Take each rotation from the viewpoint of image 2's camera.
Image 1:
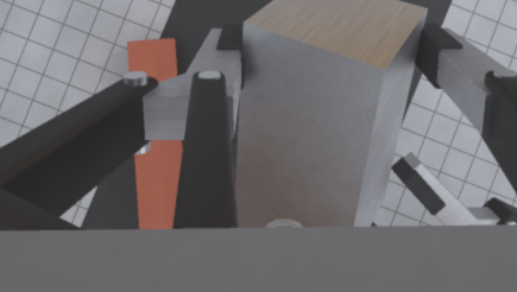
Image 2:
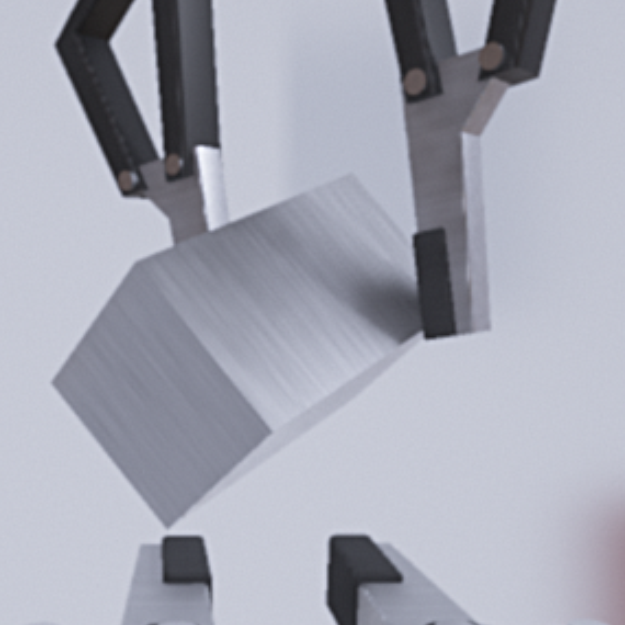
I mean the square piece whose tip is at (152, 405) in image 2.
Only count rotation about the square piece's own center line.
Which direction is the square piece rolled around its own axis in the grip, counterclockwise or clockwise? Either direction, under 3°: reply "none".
Counterclockwise
